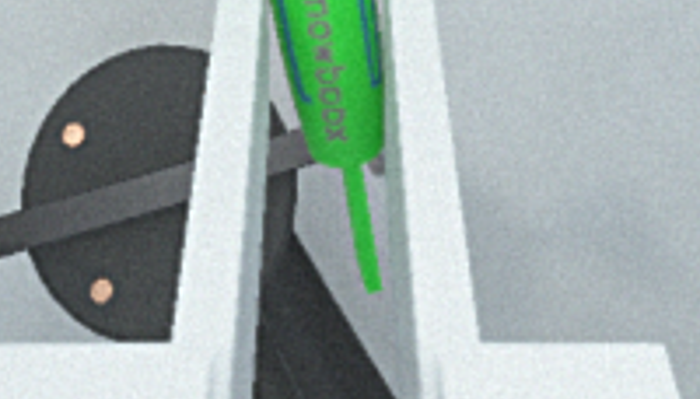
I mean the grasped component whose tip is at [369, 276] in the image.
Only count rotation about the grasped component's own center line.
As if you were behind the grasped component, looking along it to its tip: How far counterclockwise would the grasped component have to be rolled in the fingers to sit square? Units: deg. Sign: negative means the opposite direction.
-10.5
